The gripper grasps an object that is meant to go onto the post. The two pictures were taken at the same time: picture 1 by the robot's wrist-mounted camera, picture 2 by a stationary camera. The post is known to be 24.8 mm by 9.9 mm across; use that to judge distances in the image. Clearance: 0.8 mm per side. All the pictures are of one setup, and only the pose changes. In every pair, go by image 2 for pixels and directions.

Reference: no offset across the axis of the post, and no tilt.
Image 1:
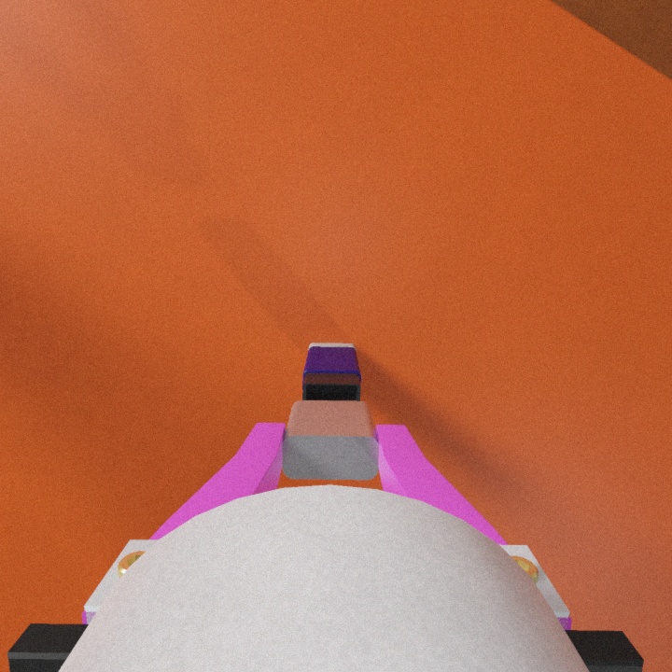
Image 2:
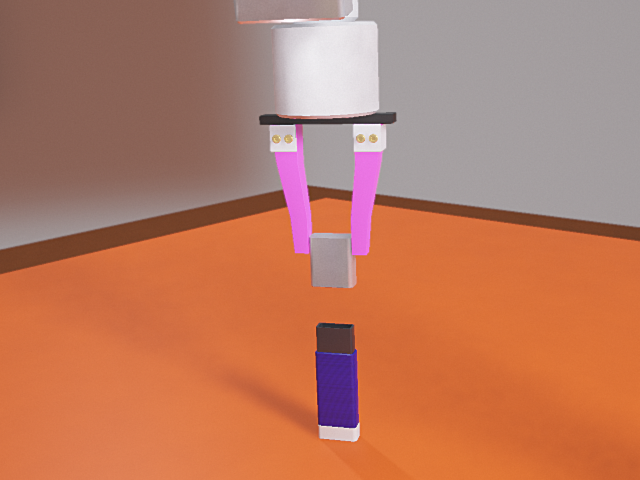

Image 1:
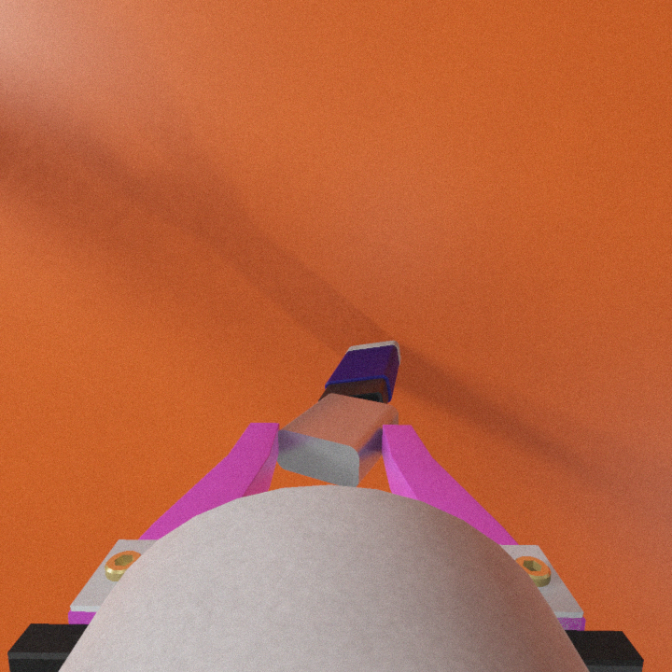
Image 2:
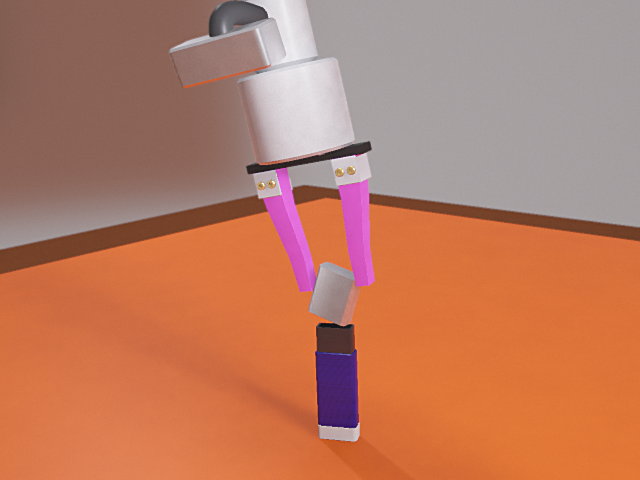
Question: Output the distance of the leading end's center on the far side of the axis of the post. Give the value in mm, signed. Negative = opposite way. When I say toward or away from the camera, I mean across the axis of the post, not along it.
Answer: 2.7

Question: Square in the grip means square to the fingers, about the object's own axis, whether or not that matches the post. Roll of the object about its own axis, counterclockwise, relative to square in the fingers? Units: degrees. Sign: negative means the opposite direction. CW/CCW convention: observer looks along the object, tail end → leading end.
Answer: 1

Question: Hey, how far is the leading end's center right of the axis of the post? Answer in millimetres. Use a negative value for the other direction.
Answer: -3.8

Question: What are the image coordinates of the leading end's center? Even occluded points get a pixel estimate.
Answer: (329, 316)

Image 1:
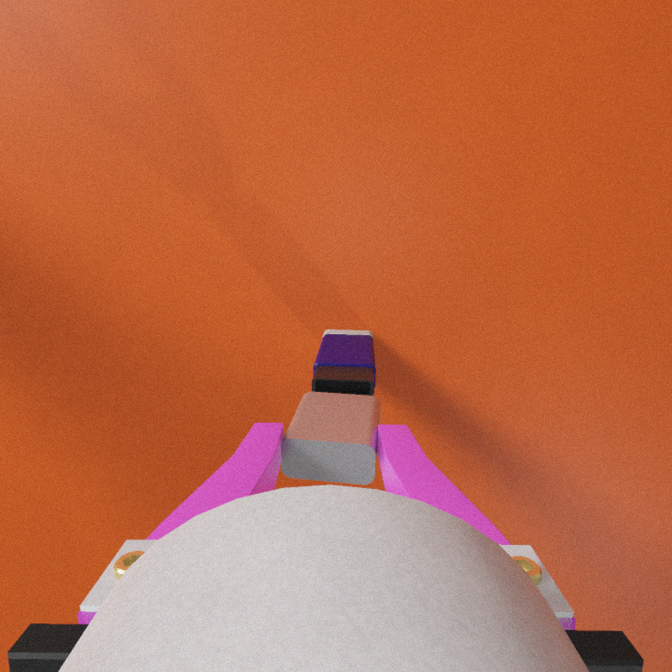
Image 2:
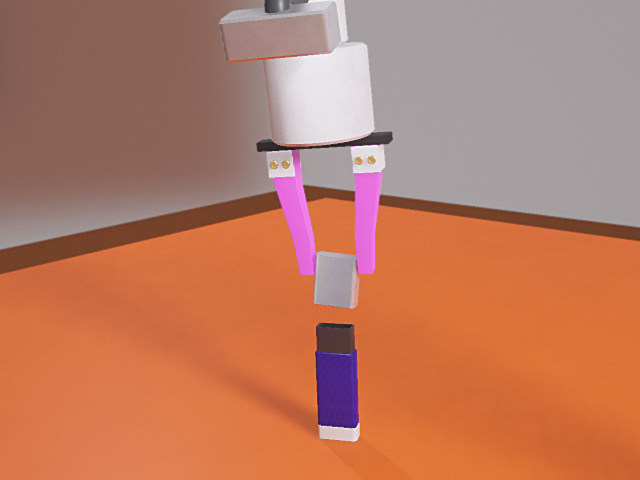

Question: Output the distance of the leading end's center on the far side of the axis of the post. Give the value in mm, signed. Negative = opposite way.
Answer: 2.0

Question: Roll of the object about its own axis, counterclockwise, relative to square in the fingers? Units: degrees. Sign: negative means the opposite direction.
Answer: 1

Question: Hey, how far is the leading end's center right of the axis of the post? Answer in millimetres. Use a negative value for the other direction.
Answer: 0.4

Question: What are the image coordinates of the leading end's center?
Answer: (335, 304)

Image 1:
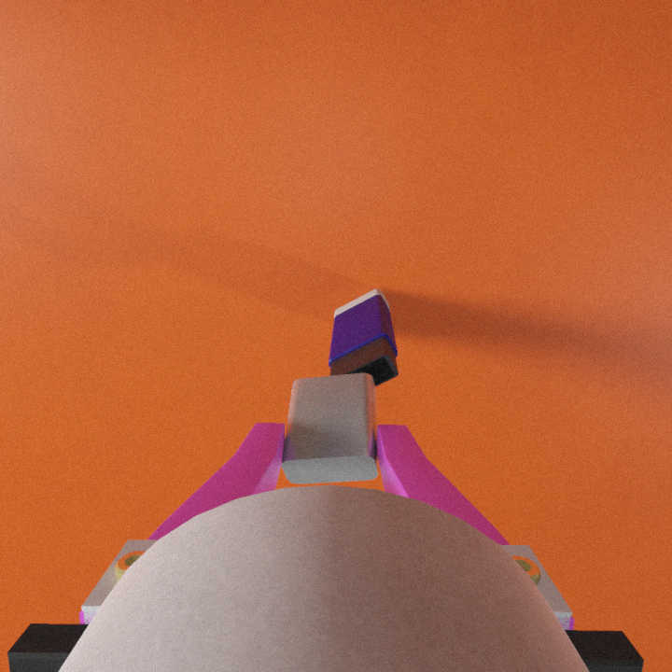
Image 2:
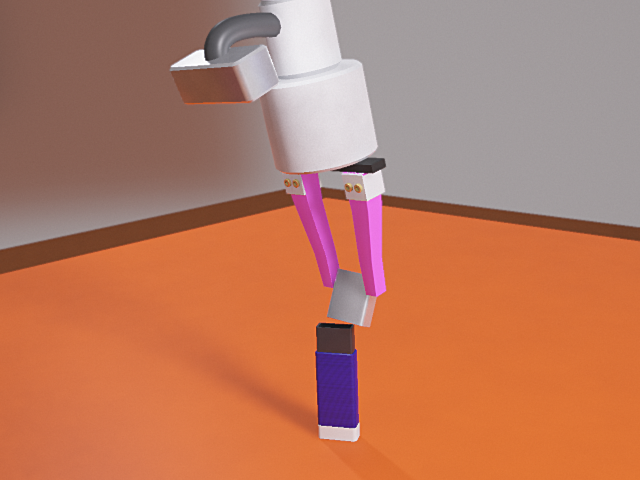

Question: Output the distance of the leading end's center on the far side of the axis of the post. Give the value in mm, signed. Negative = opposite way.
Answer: -5.9

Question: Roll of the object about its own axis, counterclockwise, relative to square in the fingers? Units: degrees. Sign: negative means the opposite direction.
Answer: 11

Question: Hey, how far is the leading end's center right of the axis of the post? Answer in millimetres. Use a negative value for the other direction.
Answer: 8.6

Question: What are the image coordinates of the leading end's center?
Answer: (348, 322)
